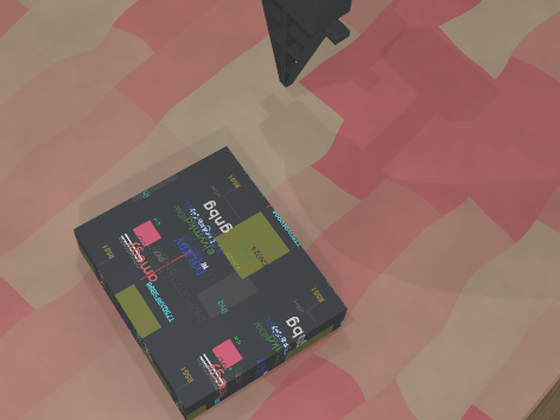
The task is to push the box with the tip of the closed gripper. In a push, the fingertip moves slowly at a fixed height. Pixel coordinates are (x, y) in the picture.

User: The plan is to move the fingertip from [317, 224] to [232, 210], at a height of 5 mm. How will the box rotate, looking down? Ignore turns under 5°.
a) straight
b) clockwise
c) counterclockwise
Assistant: c

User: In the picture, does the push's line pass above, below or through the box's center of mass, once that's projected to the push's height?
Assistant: Above it
